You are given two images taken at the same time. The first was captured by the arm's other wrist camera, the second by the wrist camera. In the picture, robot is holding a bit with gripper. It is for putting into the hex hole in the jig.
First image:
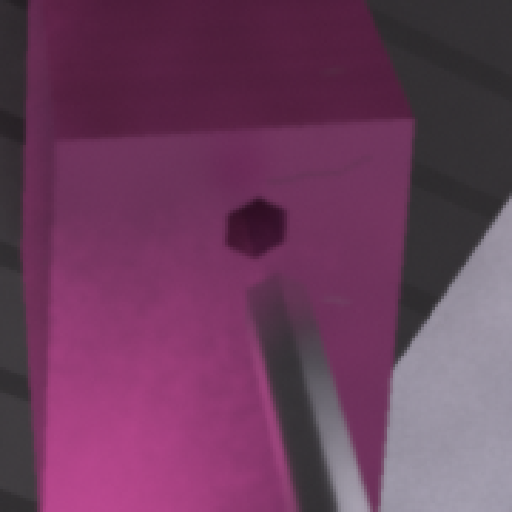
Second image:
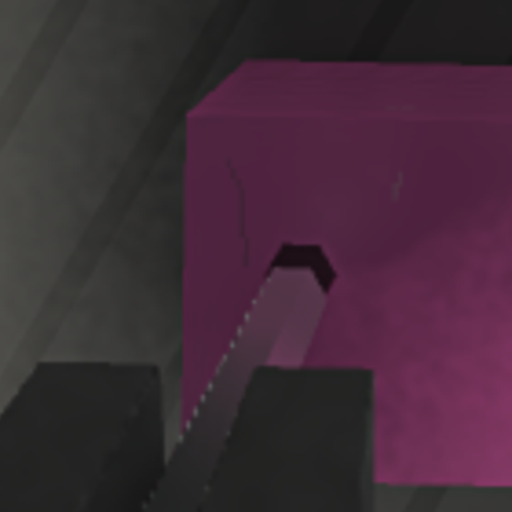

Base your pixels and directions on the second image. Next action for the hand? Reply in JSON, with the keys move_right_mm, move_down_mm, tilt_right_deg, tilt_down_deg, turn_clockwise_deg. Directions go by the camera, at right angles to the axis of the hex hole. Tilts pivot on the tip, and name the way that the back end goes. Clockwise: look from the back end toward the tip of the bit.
{"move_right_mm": -0.2, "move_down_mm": 0.0, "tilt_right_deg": 0, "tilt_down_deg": 0, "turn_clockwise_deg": 0}
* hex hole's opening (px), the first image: (256, 228)
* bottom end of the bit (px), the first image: (274, 299)
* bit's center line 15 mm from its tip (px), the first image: (317, 469)
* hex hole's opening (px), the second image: (300, 276)
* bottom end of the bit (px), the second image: (292, 297)
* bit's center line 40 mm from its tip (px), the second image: (209, 472)
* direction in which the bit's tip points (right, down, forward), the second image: [-0.01, -0.04, 1.00]
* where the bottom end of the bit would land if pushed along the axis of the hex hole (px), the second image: (302, 275)
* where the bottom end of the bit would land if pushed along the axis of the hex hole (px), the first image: (256, 230)
